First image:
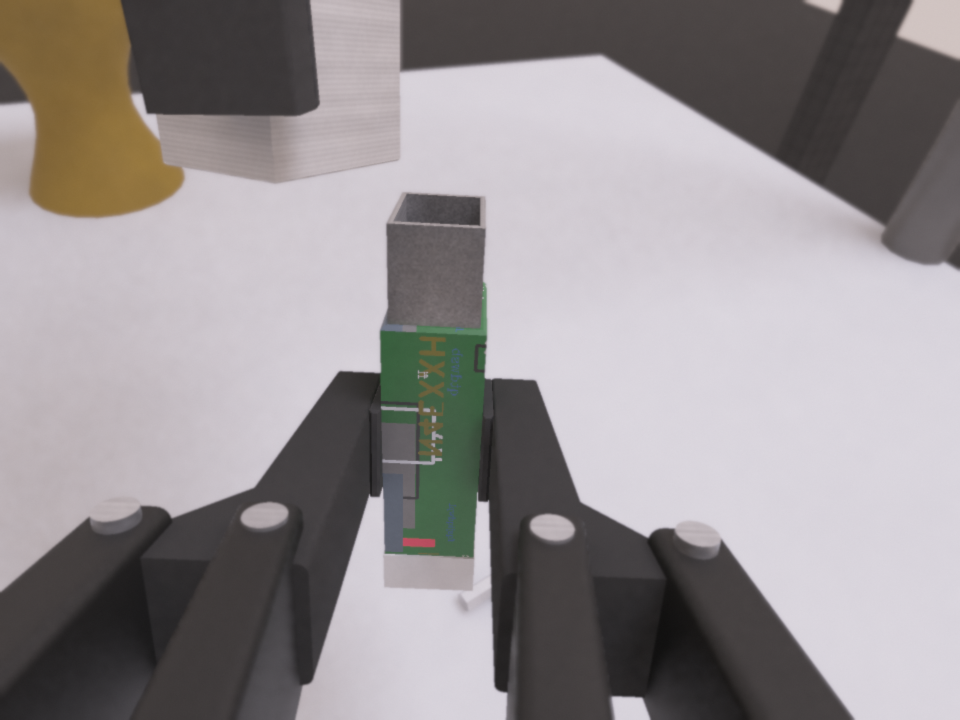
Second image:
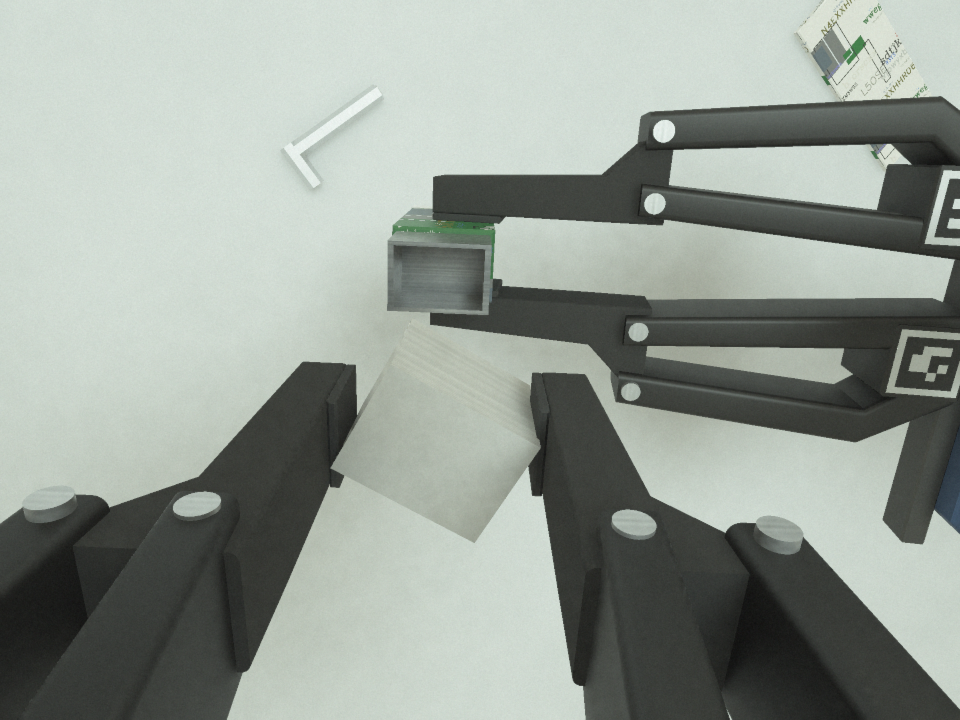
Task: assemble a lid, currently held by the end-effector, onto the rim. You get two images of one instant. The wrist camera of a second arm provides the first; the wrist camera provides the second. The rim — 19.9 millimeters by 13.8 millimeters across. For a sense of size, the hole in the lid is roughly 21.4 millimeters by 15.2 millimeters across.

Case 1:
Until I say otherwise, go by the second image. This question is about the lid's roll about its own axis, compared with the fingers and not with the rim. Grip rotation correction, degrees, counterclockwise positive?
+28.2°

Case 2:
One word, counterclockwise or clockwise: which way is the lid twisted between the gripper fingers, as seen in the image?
clockwise

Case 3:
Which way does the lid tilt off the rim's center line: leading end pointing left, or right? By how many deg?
Right, 1.0 degrees

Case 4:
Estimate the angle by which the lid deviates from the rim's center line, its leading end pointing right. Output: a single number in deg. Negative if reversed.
1.0

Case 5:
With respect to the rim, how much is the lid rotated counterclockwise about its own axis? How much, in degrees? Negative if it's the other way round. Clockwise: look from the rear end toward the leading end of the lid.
-28.2

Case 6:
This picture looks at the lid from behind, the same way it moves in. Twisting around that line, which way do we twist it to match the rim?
Counterclockwise.
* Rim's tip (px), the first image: (440, 208)
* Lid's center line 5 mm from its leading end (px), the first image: (287, 125)
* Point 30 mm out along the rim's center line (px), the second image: (426, 316)
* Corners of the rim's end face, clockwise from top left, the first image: (402, 191), (485, 196), (486, 228), (386, 223)
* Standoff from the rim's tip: 6.0 mm
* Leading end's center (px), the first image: (290, 162)

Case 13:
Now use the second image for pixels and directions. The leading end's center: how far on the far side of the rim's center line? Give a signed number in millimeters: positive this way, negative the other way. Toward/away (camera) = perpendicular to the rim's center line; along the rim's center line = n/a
20.8

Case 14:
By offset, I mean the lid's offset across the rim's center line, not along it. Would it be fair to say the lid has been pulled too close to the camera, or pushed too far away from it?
pushed
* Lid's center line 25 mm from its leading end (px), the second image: (436, 450)
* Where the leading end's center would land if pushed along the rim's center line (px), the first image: (293, 204)
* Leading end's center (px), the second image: (446, 393)
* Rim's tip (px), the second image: (438, 278)
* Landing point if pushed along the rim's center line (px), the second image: (447, 382)

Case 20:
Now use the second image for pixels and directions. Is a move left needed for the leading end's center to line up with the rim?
Yes

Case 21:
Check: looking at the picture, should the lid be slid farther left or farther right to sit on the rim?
Farther left

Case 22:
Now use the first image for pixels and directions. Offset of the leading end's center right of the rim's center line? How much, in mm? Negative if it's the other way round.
-21.5

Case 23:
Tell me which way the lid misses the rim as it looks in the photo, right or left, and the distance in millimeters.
Left, 21.5 millimeters

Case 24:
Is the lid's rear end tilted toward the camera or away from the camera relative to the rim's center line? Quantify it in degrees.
Away, 1.1 degrees
